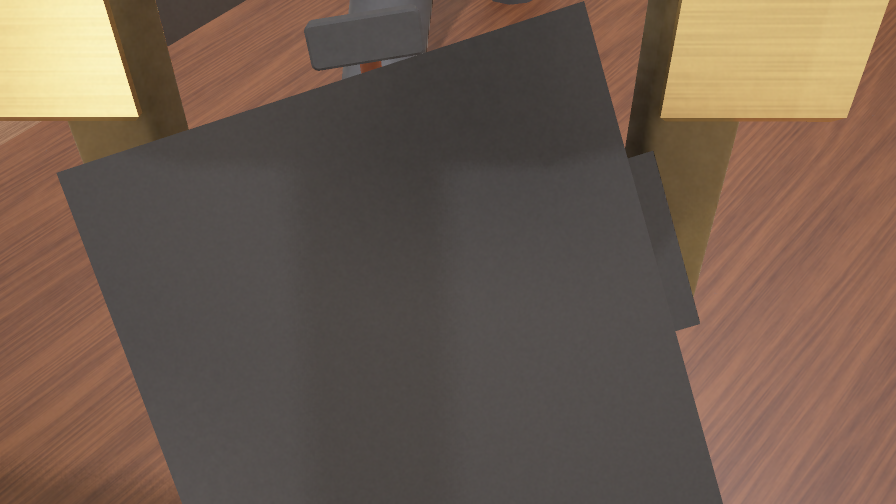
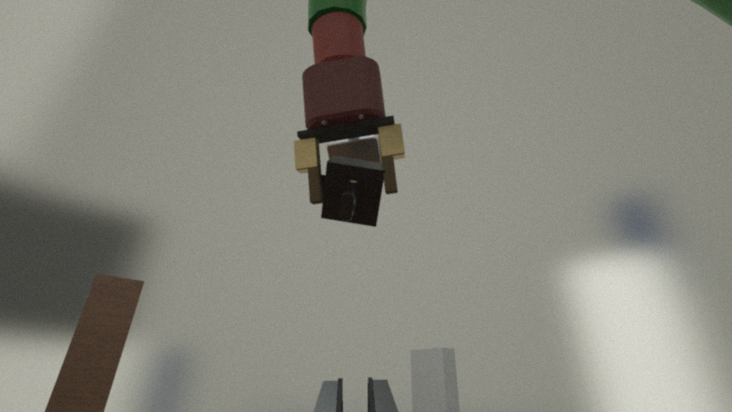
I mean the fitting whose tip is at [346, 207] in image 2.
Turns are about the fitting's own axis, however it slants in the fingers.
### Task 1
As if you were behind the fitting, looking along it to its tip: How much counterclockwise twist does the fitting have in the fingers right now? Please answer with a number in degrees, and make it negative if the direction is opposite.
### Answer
17
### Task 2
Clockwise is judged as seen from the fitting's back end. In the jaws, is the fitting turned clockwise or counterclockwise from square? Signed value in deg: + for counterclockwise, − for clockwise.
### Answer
17
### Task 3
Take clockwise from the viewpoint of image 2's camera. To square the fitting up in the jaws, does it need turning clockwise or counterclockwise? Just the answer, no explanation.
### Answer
counterclockwise
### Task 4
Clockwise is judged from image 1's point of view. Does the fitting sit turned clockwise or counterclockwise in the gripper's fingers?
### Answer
counterclockwise
